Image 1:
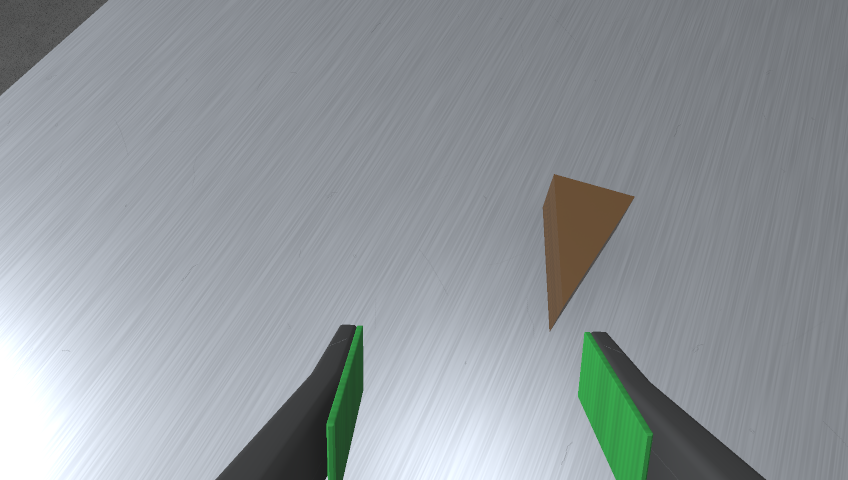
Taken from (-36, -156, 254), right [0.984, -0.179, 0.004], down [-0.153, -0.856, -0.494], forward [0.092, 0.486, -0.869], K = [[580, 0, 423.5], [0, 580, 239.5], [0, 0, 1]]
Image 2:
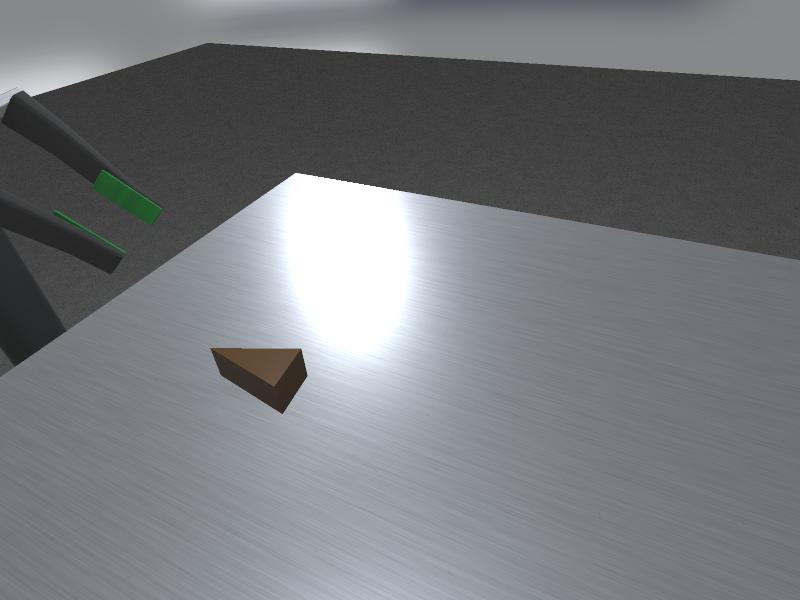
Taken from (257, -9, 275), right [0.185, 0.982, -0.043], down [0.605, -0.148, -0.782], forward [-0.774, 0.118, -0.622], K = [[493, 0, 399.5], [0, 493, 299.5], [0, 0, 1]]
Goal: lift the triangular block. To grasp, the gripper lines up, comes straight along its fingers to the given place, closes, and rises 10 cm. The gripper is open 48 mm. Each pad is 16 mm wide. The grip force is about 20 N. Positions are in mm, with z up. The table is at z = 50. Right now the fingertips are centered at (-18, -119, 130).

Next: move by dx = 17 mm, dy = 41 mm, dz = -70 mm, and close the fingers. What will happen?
A finger hits the triangular block on the way in.

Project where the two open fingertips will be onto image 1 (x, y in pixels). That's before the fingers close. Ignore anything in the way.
(412, 304) and (545, 307)
